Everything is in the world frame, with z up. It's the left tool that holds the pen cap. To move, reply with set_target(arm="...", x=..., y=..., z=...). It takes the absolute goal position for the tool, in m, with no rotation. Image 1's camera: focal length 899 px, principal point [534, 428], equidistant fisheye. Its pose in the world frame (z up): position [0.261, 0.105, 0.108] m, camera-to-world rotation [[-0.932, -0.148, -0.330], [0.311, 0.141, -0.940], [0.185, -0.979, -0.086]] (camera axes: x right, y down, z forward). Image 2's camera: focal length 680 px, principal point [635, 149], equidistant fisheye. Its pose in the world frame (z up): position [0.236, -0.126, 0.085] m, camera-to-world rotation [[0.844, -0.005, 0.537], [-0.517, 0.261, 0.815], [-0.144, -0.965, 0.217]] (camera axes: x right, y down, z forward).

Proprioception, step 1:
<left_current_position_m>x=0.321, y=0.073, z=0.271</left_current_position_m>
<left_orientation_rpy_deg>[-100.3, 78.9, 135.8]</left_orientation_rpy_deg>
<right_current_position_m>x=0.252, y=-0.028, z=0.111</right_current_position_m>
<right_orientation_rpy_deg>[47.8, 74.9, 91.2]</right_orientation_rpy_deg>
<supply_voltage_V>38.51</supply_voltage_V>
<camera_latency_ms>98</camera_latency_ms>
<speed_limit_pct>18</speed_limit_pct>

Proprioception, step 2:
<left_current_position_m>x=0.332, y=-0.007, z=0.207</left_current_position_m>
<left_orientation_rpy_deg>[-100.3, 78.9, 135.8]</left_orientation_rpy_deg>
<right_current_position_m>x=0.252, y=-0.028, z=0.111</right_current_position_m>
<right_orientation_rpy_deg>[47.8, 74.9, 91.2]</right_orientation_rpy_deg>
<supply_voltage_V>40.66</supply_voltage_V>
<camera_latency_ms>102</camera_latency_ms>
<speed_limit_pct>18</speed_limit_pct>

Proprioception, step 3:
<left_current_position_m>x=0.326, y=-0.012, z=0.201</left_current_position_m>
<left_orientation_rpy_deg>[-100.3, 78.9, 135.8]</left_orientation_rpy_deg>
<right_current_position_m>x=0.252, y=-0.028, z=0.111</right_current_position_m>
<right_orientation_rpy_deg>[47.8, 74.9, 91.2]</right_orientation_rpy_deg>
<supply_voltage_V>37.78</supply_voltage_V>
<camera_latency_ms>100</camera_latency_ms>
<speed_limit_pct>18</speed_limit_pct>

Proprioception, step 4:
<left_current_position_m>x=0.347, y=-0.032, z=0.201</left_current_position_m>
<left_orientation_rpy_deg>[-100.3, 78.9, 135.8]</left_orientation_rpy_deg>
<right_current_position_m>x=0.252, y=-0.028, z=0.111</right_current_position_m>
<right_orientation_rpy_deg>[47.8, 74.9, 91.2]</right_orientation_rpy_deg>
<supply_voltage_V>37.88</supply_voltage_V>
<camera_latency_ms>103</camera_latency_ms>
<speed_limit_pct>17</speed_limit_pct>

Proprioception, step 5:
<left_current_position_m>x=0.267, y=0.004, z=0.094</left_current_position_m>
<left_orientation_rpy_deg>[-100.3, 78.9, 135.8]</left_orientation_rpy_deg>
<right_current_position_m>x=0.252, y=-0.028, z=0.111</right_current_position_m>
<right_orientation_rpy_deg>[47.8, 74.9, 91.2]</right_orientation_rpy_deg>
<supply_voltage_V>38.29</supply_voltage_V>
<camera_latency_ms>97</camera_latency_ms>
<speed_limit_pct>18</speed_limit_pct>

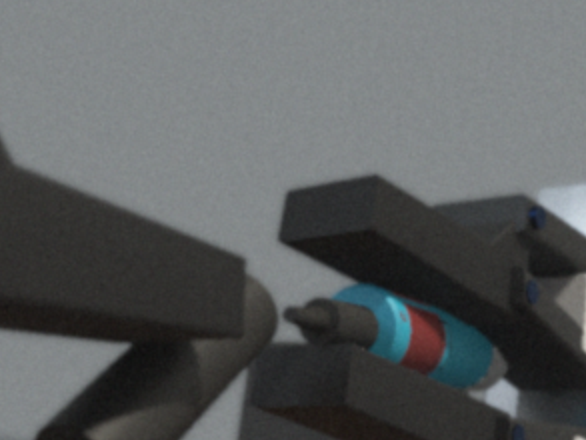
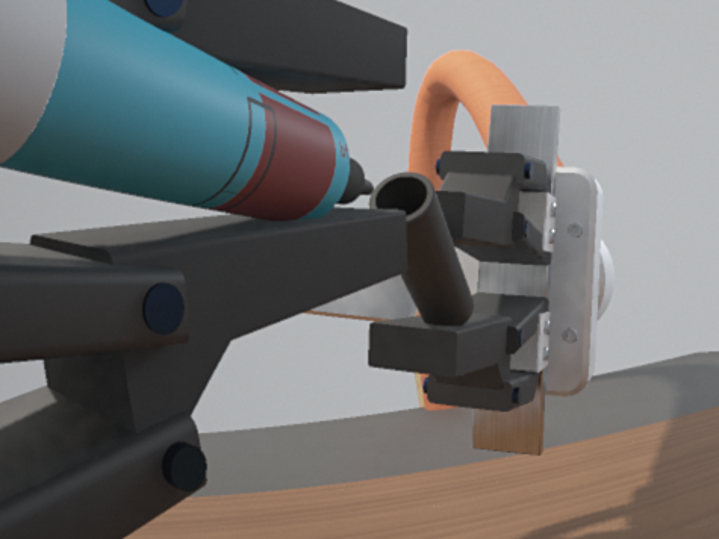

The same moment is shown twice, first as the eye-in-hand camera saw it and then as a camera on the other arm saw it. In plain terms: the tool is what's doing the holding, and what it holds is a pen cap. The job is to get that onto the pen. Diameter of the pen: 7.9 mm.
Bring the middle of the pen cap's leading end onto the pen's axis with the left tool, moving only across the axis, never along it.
set_target(arm="left", x=0.265, y=0.005, z=0.095)
